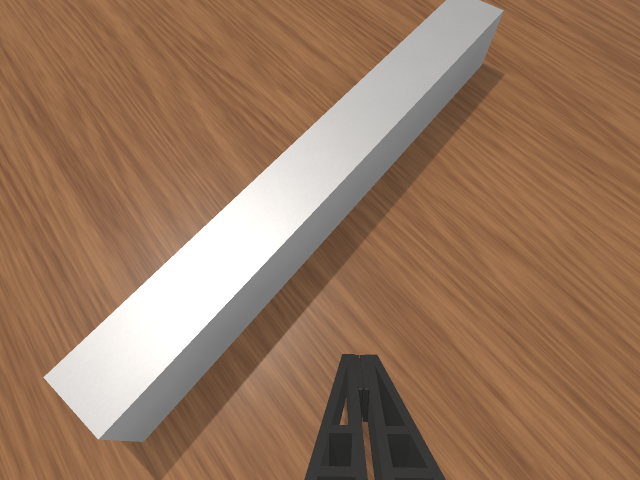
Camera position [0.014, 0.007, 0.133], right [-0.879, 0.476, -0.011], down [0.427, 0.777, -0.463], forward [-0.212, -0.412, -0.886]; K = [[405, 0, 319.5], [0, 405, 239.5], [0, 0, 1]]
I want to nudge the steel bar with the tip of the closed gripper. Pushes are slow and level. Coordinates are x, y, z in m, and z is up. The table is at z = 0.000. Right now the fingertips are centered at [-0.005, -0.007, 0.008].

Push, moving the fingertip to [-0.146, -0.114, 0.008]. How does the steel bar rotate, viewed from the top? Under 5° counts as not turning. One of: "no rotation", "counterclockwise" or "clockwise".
no rotation
